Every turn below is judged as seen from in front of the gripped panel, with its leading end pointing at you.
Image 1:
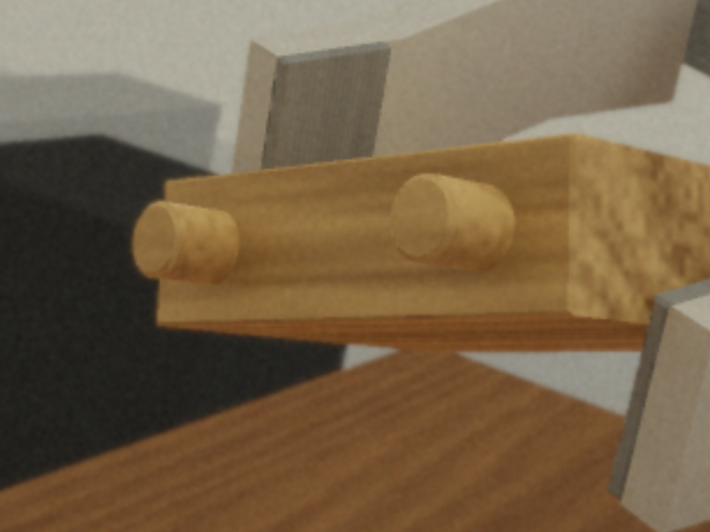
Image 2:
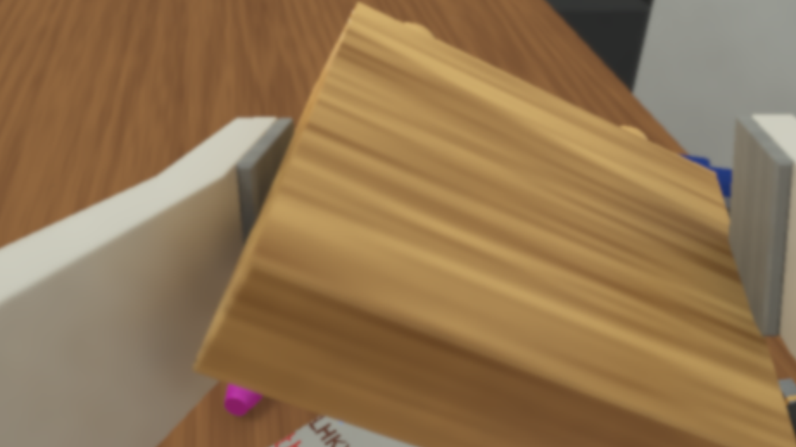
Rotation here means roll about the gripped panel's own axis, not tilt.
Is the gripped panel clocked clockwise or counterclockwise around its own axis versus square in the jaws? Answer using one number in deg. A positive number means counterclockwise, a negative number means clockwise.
29.3

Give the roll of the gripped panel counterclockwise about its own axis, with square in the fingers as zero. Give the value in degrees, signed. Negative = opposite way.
29.3
